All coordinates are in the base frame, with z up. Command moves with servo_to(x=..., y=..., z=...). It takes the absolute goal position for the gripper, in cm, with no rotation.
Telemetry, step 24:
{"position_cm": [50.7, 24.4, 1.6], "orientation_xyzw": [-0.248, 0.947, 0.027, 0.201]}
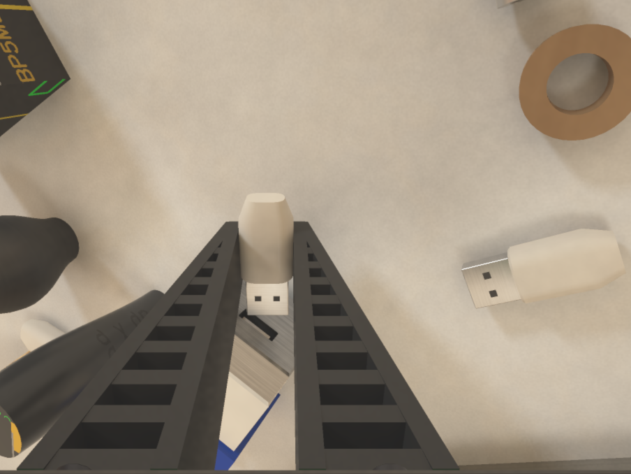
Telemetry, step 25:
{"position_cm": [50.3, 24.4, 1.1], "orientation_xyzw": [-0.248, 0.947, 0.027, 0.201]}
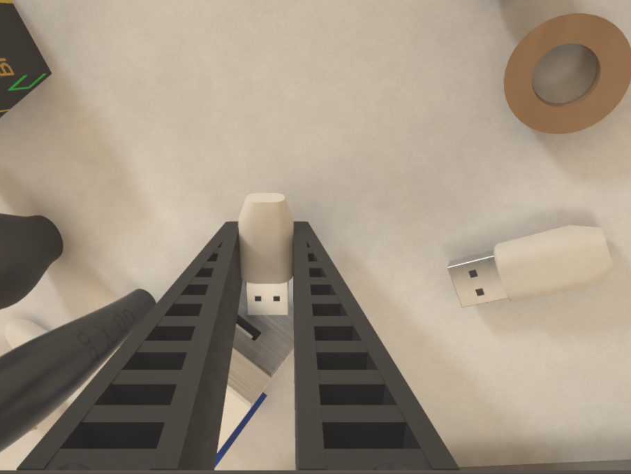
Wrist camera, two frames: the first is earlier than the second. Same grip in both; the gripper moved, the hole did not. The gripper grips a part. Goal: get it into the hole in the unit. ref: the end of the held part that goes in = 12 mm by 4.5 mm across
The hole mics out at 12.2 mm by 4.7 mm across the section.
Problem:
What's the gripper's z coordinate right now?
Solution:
1.1
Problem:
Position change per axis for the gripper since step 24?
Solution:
[-0.4, 0.0, -0.5]
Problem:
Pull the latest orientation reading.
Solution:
[-0.248, 0.947, 0.027, 0.201]
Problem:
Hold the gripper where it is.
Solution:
servo_to(x=50.3, y=24.4, z=1.1)
